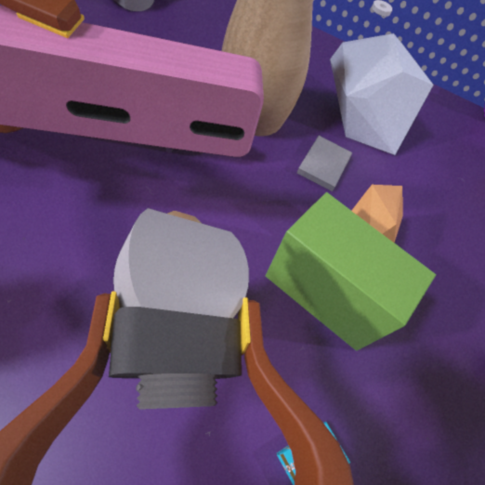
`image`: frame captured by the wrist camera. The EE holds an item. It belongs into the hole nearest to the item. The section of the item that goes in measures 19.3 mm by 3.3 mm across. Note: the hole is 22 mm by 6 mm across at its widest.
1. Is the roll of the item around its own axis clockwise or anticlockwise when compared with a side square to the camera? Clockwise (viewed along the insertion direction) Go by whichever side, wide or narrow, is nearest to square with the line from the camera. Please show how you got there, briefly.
Across its tip, its midline runs from (172, 211) to (195, 217)
Square to the camera, that would run from (172, 213) to (196, 215)
So it's rolled about 20° clockwise
Answer: Clockwise
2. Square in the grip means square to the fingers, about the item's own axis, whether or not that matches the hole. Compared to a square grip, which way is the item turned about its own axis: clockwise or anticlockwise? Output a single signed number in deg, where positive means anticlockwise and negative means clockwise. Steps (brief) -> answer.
Across its tip, its midline runs from (172, 211) to (195, 217)
Square in the fingers, that would run from (172, 213) to (196, 215)
So it's rolled about 20° clockwise
Answer: -20
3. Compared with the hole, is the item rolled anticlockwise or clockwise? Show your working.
Across its tip, its midline runs from (172, 211) to (195, 217)
Matched to the hole, that would run from (172, 213) to (196, 215)
So it's rolled about 20° clockwise
Answer: Clockwise
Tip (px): (184, 214)
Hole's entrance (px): (217, 130)
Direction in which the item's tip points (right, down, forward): [-0.04, -0.95, 0.31]
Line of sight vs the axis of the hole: 43°
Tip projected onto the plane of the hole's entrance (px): (187, 128)
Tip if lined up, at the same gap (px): (217, 215)
